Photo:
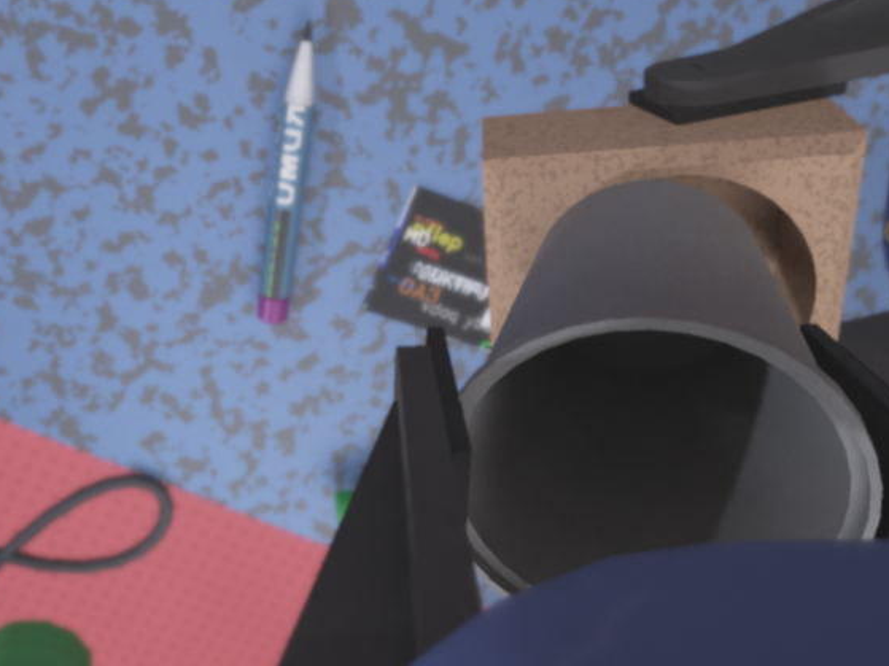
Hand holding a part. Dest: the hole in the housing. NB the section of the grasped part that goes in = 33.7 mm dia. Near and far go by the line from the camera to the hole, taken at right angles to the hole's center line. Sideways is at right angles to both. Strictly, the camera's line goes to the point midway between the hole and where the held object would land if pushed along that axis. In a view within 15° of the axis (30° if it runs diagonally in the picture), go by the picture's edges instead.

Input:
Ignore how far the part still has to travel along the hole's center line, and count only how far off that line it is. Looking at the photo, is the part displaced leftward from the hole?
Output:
Yes

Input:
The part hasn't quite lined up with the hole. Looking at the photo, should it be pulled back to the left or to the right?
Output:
It should be pulled back to the right.

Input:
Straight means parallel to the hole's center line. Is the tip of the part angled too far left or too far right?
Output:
Too far right

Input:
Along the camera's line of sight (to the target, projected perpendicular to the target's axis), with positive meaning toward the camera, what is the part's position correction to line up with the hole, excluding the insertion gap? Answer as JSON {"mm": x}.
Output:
{"mm": -6.9}

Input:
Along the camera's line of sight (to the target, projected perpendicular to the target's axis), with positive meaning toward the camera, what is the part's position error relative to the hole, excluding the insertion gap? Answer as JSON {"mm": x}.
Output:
{"mm": 6.9}

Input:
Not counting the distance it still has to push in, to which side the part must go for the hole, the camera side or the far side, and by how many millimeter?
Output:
To the far side, 6.9 mm.
